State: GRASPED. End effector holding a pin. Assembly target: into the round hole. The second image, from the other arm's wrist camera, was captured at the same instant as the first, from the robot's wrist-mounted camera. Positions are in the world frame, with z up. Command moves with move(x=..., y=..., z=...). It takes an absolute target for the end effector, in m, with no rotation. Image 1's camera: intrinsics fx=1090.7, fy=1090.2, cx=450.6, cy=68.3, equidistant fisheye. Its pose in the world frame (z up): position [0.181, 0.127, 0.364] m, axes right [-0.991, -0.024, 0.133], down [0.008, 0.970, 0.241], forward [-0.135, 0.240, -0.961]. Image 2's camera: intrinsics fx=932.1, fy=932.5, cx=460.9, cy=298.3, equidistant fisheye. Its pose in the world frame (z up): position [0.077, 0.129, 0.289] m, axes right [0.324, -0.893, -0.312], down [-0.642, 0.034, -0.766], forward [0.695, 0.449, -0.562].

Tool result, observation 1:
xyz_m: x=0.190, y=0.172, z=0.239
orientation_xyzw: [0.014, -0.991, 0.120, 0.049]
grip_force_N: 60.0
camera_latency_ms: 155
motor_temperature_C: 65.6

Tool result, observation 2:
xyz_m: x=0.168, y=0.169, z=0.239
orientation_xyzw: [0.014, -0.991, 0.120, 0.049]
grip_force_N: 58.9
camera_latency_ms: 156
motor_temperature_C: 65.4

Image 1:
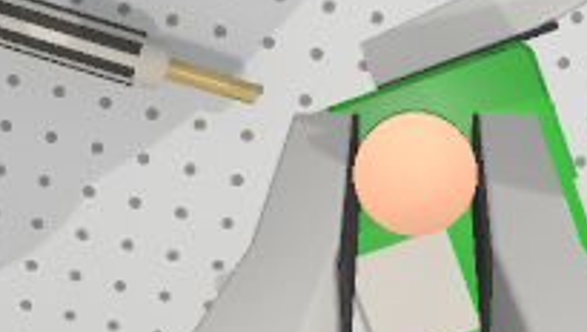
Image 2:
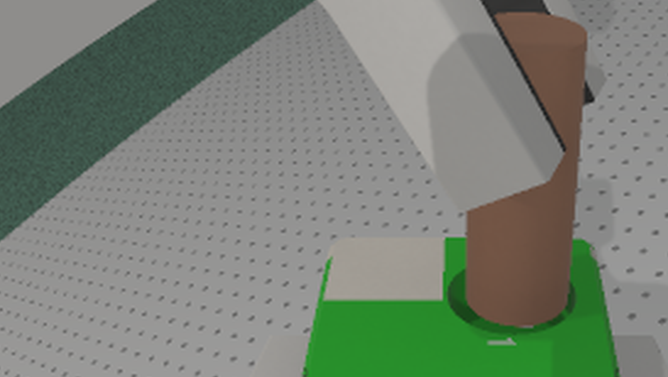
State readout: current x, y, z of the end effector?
x=0.168, y=0.169, z=0.239
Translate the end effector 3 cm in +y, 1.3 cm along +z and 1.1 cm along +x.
move(x=0.179, y=0.199, z=0.252)
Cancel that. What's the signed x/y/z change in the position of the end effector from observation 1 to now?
x=-0.022, y=-0.003, z=0.000
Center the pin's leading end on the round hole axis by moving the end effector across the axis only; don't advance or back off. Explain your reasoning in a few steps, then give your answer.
Now at x=0.168, y=0.169, z=0.239
Move by x=0.000, y=0.001, z=0.000
x: 0.168 + 0.000 = 0.168
y: 0.169 + 0.001 = 0.170
z: 0.239 + 0.000 = 0.239
Final answer: move(x=0.168, y=0.170, z=0.239)
